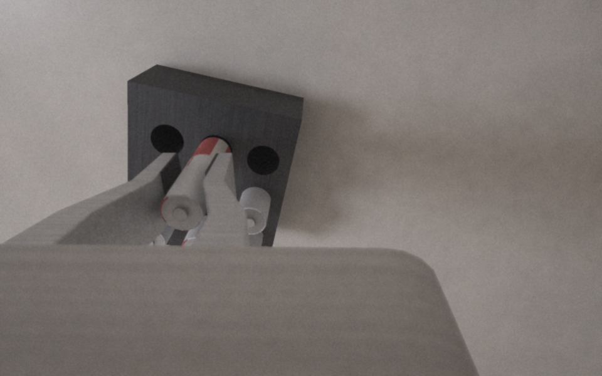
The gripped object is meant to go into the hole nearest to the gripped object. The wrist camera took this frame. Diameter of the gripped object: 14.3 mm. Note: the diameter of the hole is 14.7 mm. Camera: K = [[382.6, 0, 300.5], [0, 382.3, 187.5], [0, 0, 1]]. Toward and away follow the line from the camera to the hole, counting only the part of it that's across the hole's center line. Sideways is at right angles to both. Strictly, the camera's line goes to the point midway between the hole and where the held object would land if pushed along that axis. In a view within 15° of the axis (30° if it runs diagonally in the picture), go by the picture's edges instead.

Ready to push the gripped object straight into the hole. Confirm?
Yes. It's lined up and straight, so push it straight in.
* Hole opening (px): [215, 150]
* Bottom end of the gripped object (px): [214, 152]
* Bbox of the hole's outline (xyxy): [199, 135, 232, 165]
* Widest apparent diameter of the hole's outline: 34 px
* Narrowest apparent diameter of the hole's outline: 29 px
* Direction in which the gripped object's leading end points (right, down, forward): [0.03, -0.48, 0.87]
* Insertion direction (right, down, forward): [0.03, -0.49, 0.87]
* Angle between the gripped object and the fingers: 1.6 degrees
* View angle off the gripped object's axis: 27.3 degrees
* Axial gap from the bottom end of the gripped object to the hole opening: 1.7 mm
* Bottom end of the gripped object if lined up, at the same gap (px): [214, 152]
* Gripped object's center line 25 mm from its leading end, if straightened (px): [200, 178]
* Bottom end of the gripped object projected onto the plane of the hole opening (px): [215, 150]
